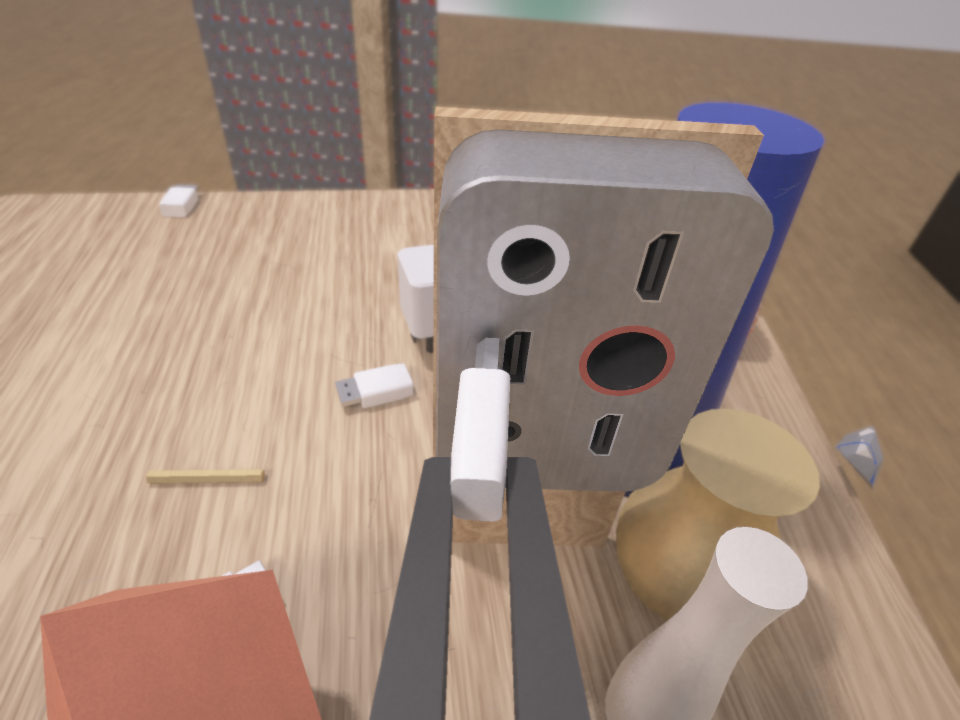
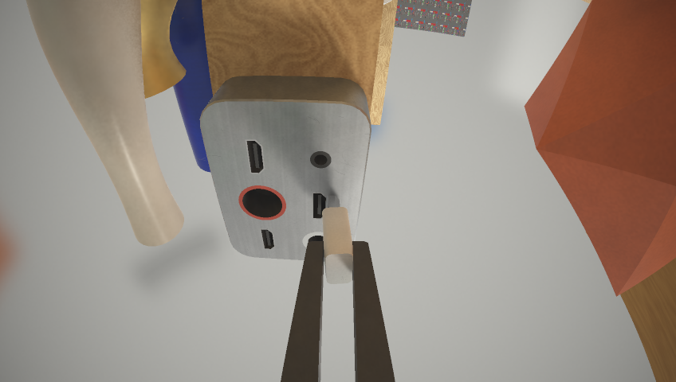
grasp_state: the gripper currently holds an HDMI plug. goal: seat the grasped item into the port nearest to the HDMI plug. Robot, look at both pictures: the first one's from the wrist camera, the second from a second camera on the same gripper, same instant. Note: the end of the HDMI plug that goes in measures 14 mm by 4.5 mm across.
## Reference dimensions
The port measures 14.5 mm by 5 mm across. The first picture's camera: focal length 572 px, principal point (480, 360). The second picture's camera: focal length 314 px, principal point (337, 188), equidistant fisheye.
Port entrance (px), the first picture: (515, 357)
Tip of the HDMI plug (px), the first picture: (488, 359)
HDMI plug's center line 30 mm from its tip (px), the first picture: (478, 488)
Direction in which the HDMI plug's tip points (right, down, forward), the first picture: [0.07, -0.76, 0.65]
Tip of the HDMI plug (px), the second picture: (333, 208)
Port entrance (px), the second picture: (319, 206)
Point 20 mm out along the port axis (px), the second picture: (317, 245)
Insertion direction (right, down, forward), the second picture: [0.00, -0.67, 0.74]
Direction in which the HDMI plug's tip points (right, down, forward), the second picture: [-0.07, -0.57, 0.82]
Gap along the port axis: 1.0 mm
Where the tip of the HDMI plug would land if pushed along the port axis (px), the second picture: (333, 207)
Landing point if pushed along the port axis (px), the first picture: (487, 356)
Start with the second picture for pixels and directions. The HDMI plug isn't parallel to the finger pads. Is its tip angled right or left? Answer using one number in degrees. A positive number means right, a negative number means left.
-3.9
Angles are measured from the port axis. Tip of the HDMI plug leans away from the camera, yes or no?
Yes
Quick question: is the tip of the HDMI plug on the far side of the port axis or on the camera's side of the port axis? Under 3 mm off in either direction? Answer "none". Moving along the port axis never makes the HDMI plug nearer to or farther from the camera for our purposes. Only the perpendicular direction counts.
none
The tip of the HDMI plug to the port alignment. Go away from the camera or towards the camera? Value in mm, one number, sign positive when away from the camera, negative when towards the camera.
-0.1
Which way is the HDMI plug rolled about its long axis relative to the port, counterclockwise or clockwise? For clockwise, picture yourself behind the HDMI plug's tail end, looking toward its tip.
Counterclockwise
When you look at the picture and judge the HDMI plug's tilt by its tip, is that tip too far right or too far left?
The tip is too far left.
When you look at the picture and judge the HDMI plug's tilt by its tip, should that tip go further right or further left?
The tip should go further right.
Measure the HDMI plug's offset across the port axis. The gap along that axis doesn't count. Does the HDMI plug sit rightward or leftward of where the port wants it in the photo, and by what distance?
Rightward, 5.9 mm
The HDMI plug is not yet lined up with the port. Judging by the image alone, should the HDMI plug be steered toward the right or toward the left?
Toward the left
